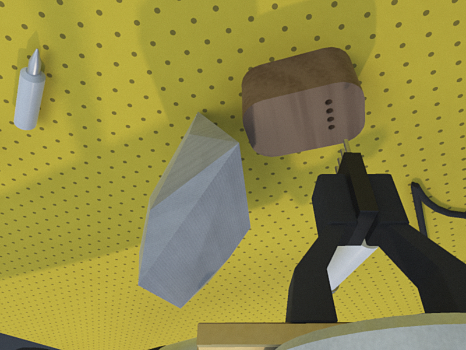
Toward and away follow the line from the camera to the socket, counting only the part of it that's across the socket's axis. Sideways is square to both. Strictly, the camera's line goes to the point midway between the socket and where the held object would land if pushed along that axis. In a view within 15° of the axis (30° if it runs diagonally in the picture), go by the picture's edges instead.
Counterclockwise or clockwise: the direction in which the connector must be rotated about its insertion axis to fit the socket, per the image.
counterclockwise

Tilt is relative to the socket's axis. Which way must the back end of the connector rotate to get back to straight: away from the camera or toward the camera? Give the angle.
Away from the camera, 2°

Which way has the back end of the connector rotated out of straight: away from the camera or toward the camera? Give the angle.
Toward the camera, 2°

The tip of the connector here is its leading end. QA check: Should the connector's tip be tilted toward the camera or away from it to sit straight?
The tip should be tilted 2° toward the camera.
